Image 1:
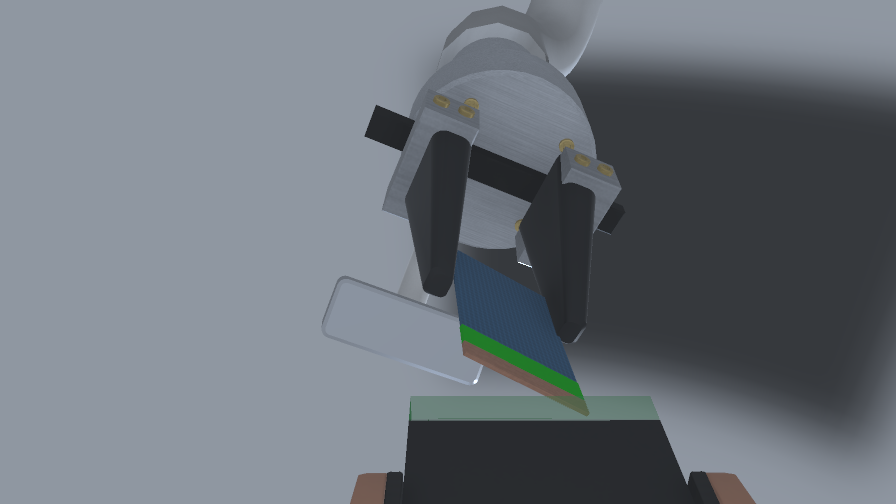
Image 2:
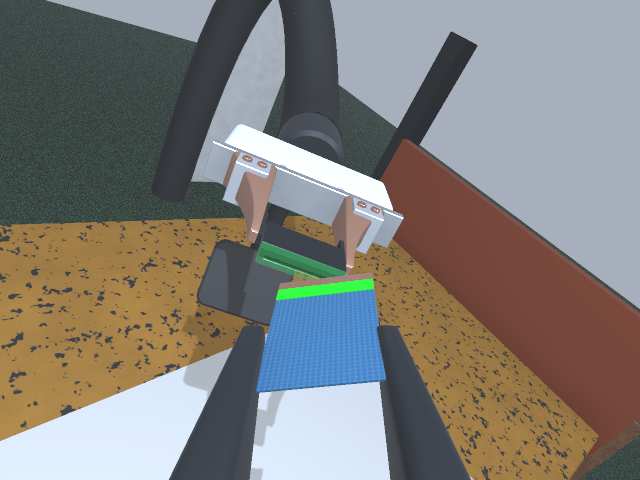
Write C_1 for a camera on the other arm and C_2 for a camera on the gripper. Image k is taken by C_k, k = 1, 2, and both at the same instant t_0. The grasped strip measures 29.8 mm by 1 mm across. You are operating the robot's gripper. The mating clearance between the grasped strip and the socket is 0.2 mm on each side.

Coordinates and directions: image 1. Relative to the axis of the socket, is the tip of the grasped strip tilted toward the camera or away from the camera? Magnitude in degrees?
toward, 0.7°

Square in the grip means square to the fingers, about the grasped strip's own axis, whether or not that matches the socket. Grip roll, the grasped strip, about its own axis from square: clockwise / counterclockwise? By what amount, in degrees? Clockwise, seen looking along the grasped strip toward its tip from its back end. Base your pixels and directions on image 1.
counterclockwise, 9.3°

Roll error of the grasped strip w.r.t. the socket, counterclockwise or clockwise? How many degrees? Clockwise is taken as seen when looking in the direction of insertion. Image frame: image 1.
counterclockwise, 32.5°

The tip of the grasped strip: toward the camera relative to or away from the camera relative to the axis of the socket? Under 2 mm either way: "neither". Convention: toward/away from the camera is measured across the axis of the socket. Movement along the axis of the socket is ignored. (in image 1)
away

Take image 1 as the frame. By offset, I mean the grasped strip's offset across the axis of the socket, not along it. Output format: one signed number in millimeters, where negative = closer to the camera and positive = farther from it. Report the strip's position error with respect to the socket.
15

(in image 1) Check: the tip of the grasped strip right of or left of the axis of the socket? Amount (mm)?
right, 1 mm

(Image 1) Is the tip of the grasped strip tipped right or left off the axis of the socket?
right

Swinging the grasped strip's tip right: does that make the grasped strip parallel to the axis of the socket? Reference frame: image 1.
no
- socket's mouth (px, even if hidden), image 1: [529, 413]
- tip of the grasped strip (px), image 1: [528, 385]
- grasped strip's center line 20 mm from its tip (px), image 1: [513, 330]
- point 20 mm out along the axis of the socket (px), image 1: [517, 337]
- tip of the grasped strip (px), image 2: [325, 279]
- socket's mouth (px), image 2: [301, 270]
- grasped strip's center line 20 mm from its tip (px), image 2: [323, 315]
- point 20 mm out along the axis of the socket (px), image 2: [299, 301]
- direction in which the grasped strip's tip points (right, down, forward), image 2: [0.04, -0.42, 0.91]
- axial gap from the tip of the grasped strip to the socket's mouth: 25 mm
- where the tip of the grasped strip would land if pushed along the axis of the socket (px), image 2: [324, 242]
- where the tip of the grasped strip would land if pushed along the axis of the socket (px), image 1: [545, 485]

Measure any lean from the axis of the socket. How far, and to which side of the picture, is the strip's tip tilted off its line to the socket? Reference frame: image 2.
2.7° to the right

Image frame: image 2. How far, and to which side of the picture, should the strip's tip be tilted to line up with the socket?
2.7° to the left
